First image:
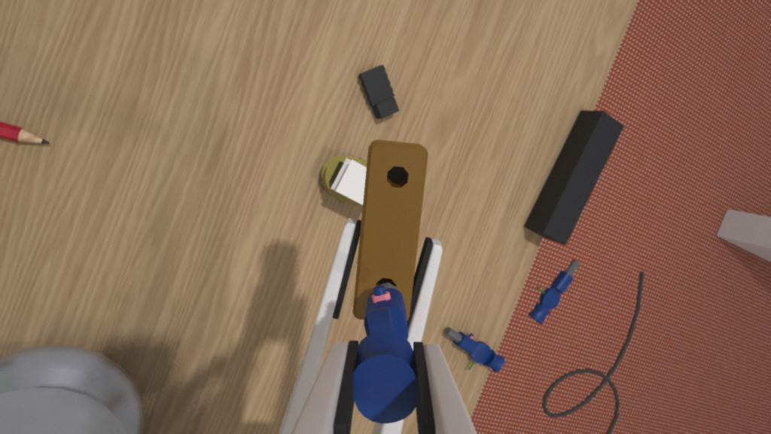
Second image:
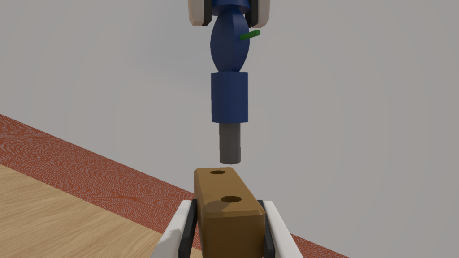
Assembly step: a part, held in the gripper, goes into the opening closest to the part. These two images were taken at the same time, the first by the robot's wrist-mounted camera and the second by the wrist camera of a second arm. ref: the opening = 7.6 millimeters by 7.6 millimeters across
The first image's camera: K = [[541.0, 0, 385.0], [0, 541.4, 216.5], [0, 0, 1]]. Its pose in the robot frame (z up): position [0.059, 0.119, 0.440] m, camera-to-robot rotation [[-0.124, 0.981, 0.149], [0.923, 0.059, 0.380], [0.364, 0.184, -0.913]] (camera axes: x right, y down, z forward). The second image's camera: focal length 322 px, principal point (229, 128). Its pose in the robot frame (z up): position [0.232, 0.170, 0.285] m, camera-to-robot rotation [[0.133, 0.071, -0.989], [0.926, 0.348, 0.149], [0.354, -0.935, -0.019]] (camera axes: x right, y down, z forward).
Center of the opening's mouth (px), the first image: (385, 288)
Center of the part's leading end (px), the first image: (386, 293)
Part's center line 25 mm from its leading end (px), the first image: (386, 318)
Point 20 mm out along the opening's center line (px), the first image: (385, 306)
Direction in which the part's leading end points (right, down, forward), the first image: [0.01, -0.17, 0.98]
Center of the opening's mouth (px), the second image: (231, 199)
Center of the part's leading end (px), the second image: (230, 162)
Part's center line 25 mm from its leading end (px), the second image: (229, 95)
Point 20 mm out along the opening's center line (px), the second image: (230, 146)
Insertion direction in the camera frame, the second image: [0.00, 0.99, 0.11]
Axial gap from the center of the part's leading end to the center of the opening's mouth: 13.3 mm
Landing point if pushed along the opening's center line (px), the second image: (230, 196)
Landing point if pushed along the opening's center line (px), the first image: (386, 281)

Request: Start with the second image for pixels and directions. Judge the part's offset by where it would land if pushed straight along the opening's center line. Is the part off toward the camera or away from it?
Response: away
